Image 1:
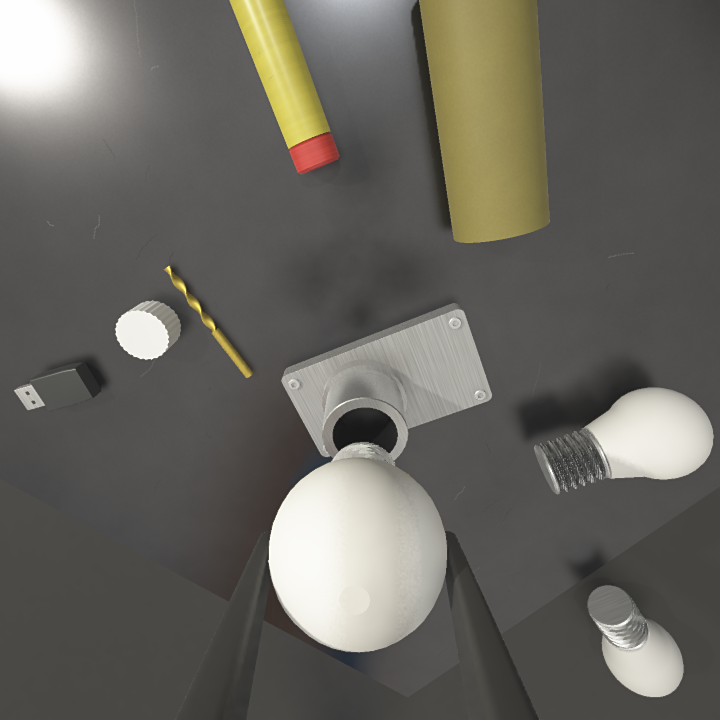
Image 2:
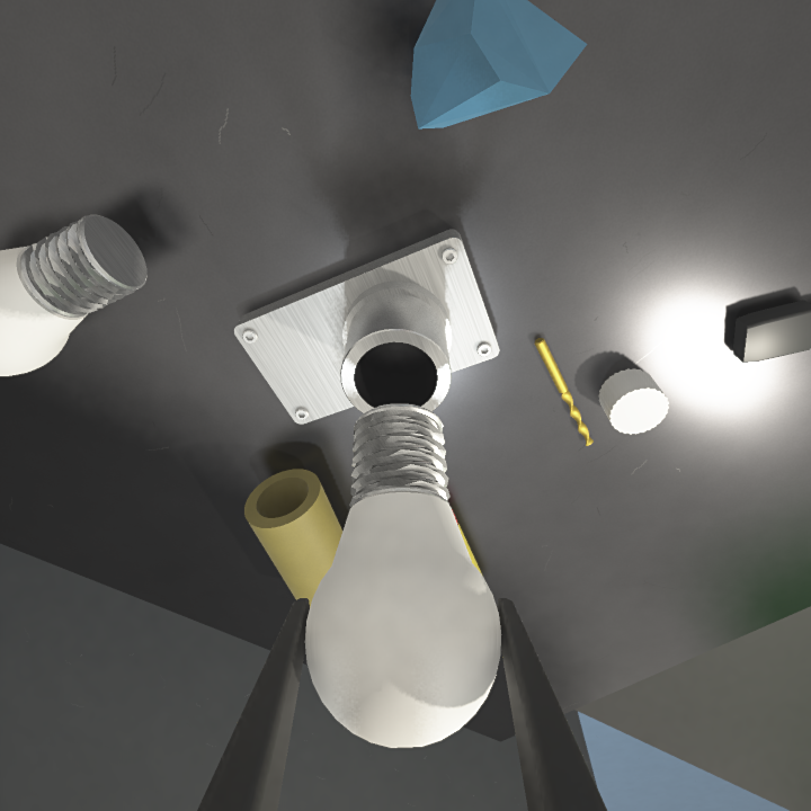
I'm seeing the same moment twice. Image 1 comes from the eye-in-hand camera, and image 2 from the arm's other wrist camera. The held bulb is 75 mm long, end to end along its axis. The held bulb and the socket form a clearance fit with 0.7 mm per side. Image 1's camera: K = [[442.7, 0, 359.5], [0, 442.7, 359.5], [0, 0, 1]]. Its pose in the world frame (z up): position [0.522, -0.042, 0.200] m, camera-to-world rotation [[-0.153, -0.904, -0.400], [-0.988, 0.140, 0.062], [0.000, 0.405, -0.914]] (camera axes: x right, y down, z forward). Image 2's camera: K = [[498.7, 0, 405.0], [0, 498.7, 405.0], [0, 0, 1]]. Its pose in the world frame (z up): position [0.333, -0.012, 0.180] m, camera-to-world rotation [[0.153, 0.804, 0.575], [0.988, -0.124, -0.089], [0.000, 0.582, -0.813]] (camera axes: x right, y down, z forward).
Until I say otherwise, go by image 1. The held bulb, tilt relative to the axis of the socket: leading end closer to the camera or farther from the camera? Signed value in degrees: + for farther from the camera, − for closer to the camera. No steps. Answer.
20
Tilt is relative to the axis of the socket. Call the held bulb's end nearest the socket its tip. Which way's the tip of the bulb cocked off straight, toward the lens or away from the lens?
Away
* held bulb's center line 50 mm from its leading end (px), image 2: x=402, y=614
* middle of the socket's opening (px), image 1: x=365, y=435
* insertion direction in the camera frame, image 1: [0.00, -0.41, 0.91]
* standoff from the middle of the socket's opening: 25.3 mm
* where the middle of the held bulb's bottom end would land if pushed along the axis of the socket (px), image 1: x=362, y=436
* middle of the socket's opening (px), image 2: x=395, y=379
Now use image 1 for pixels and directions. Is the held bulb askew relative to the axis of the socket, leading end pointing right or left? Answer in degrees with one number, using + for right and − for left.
1
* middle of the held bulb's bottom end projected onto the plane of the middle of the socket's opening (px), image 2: x=399, y=379
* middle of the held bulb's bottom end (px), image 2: x=398, y=427
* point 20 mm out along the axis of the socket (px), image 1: x=365, y=465
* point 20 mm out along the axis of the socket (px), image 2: x=394, y=416
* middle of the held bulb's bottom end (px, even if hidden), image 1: x=362, y=475
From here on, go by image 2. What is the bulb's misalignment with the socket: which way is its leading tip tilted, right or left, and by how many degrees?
Left, 2 degrees
